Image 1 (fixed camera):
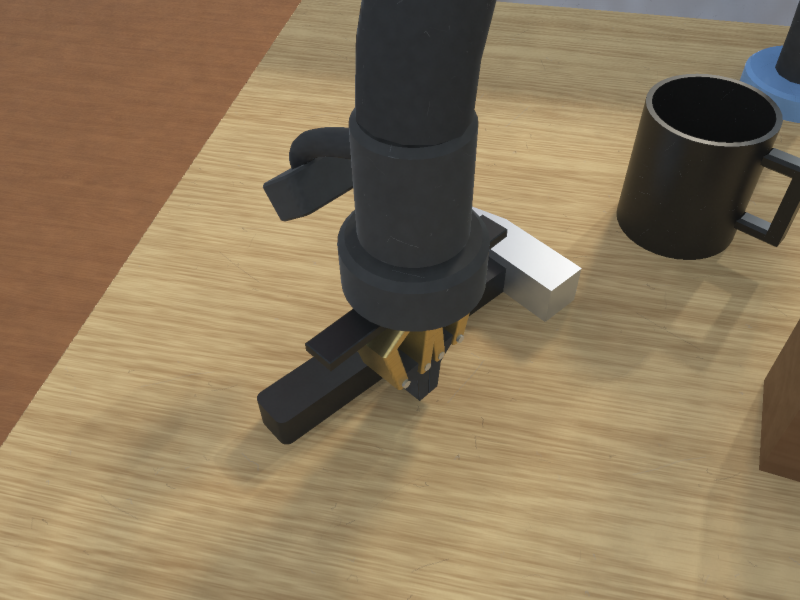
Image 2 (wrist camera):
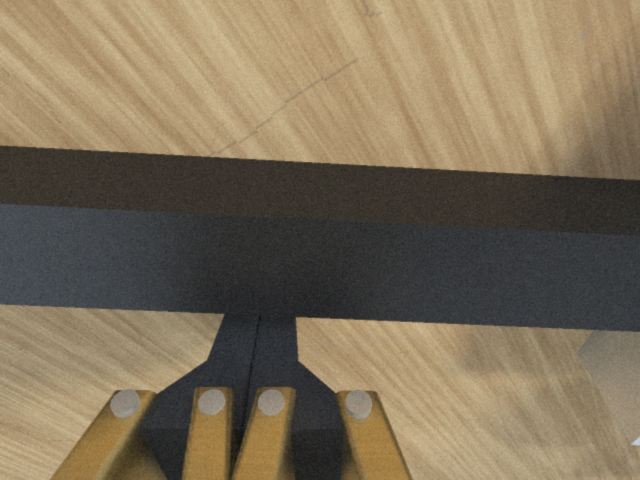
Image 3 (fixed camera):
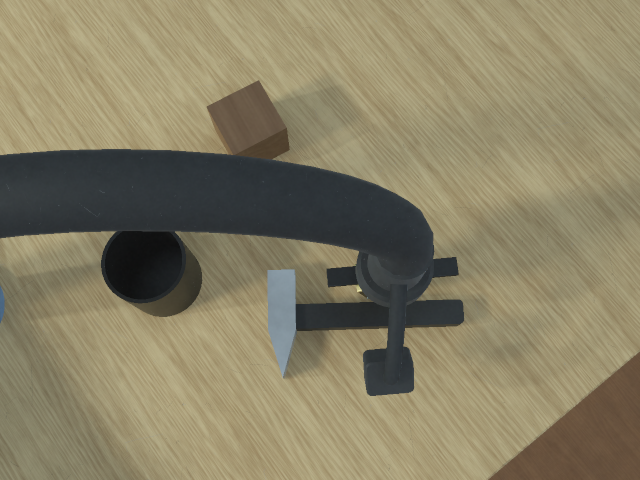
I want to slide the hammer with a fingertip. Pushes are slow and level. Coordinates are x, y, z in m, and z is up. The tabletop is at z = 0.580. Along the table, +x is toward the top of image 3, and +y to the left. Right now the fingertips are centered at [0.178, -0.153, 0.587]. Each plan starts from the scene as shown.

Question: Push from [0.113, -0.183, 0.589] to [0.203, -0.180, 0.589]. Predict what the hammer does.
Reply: It slides, and turns counterclockwise by about 35° (seen from above).

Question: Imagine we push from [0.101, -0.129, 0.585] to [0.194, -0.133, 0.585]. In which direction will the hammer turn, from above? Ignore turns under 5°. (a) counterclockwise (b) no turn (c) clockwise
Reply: a

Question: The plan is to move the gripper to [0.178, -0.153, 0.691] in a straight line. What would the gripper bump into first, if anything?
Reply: Nothing

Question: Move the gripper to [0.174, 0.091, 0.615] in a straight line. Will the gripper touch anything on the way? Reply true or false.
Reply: true

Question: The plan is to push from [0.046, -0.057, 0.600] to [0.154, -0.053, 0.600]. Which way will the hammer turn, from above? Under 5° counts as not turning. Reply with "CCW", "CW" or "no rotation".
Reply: CW

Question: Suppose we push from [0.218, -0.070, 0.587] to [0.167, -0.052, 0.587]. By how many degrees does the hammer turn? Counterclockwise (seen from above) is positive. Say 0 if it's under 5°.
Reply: 17

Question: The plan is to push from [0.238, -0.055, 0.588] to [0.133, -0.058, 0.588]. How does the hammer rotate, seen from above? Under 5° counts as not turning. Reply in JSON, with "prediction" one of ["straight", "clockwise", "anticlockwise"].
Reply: {"prediction": "straight"}

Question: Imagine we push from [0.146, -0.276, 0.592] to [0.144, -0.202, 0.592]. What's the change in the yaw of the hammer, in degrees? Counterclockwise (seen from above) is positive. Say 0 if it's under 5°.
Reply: 0

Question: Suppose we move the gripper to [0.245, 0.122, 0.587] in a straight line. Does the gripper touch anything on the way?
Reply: Yes

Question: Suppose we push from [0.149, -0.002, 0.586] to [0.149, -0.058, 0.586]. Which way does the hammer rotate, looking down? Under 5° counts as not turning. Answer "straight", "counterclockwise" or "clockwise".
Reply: straight

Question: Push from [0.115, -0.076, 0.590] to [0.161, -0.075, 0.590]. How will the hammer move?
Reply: It slides, and turns counterclockwise by about 25° (seen from above).

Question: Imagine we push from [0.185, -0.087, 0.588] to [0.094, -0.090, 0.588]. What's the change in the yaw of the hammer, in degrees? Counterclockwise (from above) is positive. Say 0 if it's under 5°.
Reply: -66

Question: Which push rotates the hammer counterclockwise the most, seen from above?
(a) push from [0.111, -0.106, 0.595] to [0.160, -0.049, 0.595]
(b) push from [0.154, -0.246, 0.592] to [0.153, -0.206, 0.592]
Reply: (a)

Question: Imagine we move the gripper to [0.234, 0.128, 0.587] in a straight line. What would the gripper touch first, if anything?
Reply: The hammer
